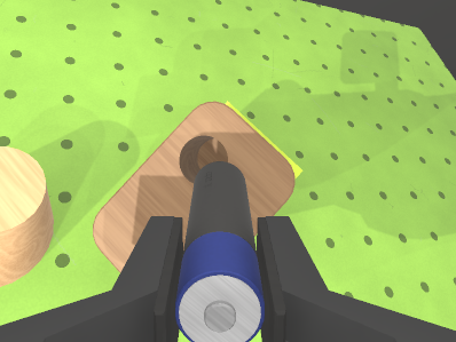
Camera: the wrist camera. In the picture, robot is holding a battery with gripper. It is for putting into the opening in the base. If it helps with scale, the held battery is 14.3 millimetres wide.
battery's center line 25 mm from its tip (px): (219, 231)

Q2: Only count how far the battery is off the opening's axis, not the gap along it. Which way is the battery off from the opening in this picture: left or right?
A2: right

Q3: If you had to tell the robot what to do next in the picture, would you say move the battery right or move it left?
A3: I'd say move it left.
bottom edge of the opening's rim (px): (203, 185)
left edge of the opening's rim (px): (179, 160)
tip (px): (219, 185)

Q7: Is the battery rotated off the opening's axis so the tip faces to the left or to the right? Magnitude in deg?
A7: left, 7°

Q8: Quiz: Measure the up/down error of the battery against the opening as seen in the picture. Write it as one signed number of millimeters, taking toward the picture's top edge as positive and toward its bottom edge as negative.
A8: -7 mm

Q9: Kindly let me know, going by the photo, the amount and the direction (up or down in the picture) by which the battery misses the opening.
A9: Down, 7 mm
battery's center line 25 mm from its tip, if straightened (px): (205, 195)
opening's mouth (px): (203, 160)
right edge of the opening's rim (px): (228, 160)
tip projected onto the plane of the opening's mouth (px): (223, 183)

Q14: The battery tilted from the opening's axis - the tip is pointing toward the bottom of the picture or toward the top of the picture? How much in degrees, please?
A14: up, 18°

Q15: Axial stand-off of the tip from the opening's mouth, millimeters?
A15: Hard to tell when looking along the axis: about 3 to 17 mm. A look from the side would help.
